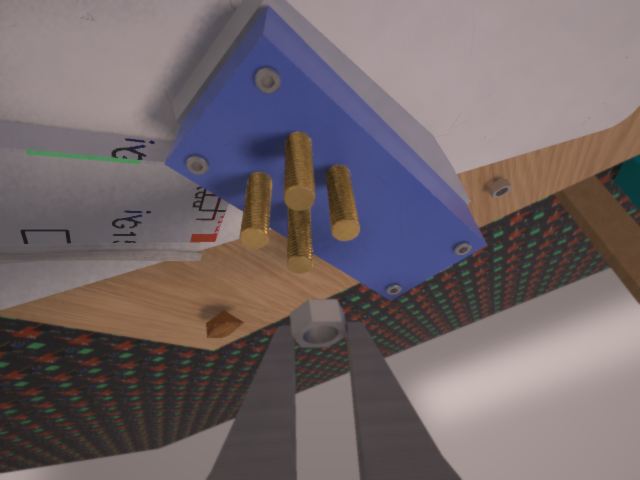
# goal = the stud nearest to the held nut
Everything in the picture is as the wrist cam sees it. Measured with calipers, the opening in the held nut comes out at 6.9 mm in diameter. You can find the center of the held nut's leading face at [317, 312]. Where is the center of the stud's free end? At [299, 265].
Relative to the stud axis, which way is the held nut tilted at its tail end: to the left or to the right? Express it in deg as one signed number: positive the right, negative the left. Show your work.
Leading end at [317, 312]
10 mm back along its center line: [324, 359]
If it were straight, that would be at [319, 359]
The difference has a component of 5.3 px to the right
At about 5.56 px/mm, that's 5.3 / 5.56 = 1.0 mm
Its tail end leans asin(1.0 / 10) = 6° that way, so its leading end points to the left
Answer: 6
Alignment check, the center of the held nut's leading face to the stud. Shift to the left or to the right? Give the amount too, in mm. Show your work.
Leading end at [317, 312], stud at [299, 265]
Gap along the axis ≈ 12.4 mm
Pushed straight on, it lands at [314, 264]
Its miss has a component of 14.9 px to the right
Scale that way ≈ 4.51 px/mm
Offset = 14.9 / 4.51 = 3.3 mm
Answer: 3.3 mm left
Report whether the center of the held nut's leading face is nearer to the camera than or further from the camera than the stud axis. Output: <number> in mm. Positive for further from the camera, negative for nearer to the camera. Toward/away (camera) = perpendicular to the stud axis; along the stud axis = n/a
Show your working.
Leading end at [317, 312], stud at [299, 265]
Gap along the axis ≈ 12.4 mm
Pushed straight on, it lands at [314, 264]
Its miss has a component of 0.8 px nearer to the camera
Scale that way ≈ 2.94 px/mm
Offset = 0.8 / 2.94 = 0.3 mm
Answer: -0.3
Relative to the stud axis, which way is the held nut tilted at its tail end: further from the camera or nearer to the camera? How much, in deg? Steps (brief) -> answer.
Leading end at [317, 312]
10 mm back along its center line: [324, 359]
If it were straight, that would be at [319, 359]
The difference has a component of 0.8 px further from the camera
At about 2.61 px/mm, that's 0.8 / 2.61 = 0.3 mm
Its tail end leans asin(0.3 / 10) = 2° that way, so its leading end points nearer to the camera
Answer: 2° further
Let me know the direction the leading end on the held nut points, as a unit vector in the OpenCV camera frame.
[-0.15, -0.73, 0.67]
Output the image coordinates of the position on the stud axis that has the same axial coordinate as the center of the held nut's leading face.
[300, 313]
